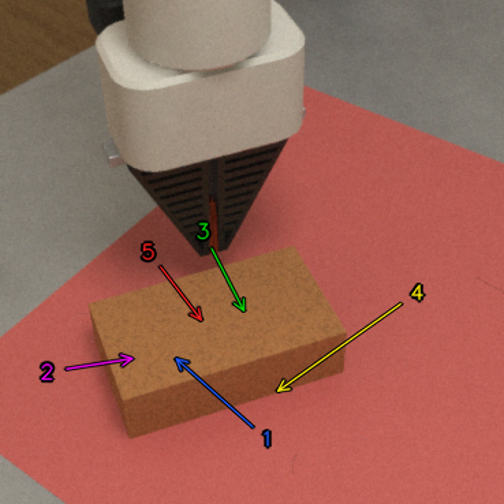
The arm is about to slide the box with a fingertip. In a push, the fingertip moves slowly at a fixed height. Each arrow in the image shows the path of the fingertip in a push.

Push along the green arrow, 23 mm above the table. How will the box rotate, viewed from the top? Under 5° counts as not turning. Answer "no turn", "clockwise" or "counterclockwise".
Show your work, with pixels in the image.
The push goes from (211, 248) to (243, 310).
In the image, it goes mostly down.
The center of mass is at (215, 337). Projected to the push's height, it's at (214, 325).
The push's line passes right of the center of mass.
Pushing down, right of the center of mass, turns it clockwise.
Answer: clockwise
